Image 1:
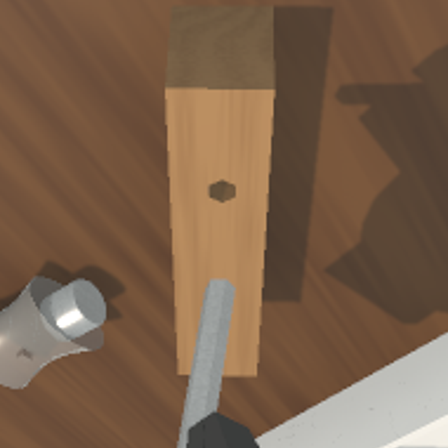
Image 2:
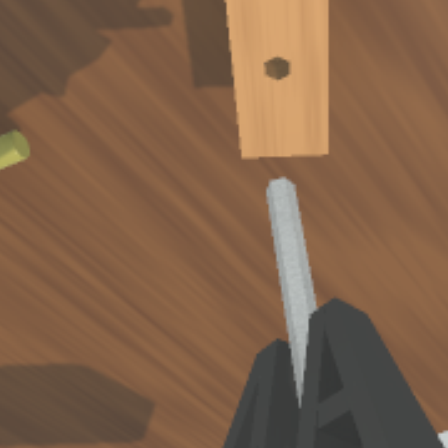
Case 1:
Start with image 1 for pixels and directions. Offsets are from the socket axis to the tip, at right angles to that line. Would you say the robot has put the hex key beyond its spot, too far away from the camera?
No

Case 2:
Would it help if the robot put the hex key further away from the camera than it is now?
Yes

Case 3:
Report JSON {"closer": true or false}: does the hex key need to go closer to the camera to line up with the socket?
{"closer": false}

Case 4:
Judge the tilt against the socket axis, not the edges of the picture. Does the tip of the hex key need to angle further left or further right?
Further left

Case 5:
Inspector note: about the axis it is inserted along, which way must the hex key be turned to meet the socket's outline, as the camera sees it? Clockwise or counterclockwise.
counterclockwise

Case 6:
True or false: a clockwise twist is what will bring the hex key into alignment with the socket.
False

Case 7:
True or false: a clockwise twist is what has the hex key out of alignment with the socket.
True
